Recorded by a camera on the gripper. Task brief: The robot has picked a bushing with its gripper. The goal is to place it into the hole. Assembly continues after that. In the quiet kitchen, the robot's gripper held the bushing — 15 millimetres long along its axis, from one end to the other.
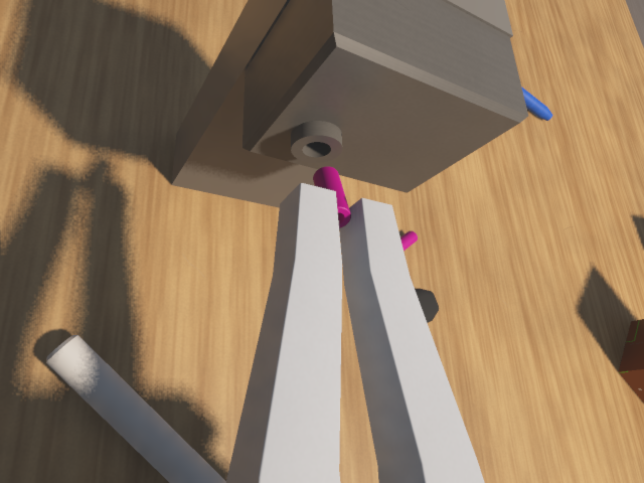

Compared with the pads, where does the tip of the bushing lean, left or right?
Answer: Right
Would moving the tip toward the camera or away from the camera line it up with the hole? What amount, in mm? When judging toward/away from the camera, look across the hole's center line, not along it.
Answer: 6.1 mm toward
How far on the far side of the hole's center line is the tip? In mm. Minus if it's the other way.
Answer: 6.1
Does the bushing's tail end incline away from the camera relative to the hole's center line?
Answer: No
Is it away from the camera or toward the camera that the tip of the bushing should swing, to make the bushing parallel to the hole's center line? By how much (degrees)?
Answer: 25.0° toward
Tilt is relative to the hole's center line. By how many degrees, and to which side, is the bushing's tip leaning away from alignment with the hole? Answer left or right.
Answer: 7.3 degrees, left
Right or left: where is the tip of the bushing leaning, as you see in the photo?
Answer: left
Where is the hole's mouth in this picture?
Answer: (316, 149)
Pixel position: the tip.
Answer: (326, 177)
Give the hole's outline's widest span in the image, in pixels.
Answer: 29
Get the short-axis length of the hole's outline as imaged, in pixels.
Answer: 15
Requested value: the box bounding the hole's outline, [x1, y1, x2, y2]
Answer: [302, 141, 331, 157]
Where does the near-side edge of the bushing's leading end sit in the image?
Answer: (324, 166)
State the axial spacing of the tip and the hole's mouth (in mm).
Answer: 3.7
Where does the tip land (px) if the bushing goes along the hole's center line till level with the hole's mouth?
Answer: (325, 163)
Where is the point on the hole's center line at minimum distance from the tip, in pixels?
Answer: (317, 164)
